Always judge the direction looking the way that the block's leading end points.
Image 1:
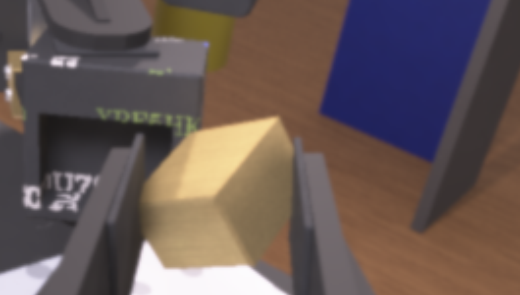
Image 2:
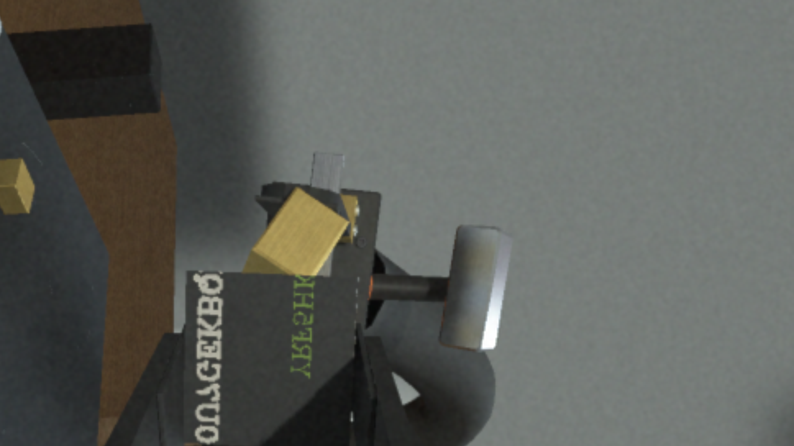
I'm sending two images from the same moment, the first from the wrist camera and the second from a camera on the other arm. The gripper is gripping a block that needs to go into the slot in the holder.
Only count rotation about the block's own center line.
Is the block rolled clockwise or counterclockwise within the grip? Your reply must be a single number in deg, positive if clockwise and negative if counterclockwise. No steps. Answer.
-30

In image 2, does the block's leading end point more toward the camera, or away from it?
toward
